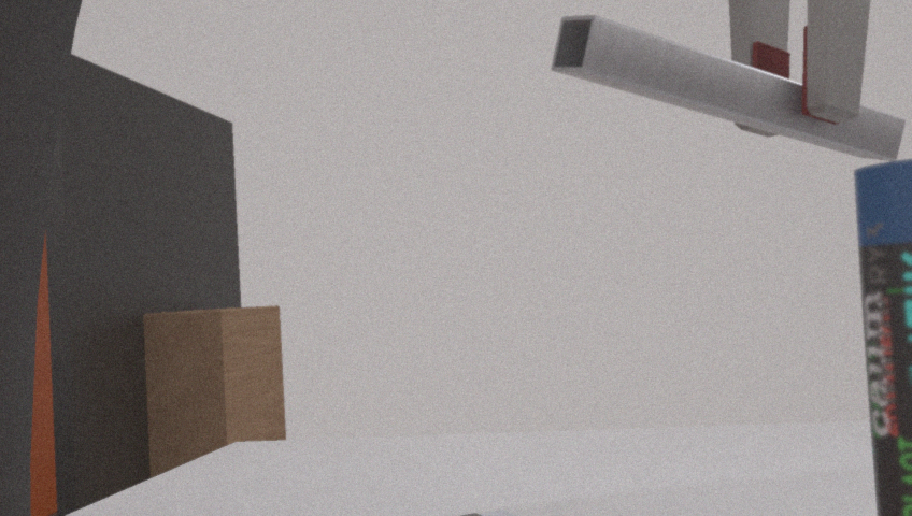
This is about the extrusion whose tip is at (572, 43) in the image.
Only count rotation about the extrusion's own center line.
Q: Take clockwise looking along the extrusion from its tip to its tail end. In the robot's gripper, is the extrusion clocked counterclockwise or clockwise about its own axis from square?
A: clockwise
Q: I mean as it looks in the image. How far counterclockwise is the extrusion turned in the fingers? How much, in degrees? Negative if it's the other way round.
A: -14
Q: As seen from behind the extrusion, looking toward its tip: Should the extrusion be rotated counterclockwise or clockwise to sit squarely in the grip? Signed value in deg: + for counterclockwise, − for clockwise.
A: -14
